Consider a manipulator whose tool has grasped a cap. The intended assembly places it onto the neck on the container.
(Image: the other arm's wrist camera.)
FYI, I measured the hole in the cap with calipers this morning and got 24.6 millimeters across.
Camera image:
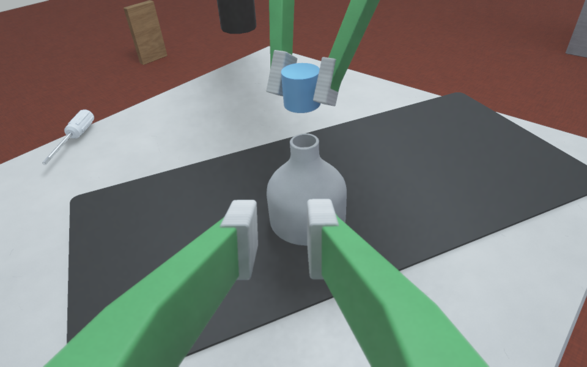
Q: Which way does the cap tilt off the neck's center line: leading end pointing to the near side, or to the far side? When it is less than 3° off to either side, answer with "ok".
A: ok
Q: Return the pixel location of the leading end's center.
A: [302, 104]
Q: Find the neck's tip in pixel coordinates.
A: [304, 140]
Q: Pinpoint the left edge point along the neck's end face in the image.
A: [290, 141]
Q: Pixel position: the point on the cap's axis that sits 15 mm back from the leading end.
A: [301, 85]
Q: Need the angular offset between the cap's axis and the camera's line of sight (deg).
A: 62
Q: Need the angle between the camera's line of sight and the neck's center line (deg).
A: 57
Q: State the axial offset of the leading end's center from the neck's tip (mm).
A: 32.3
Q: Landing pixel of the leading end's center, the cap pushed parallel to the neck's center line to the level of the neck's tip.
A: [303, 140]
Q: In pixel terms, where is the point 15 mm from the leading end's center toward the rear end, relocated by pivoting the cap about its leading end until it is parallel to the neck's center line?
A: [301, 85]
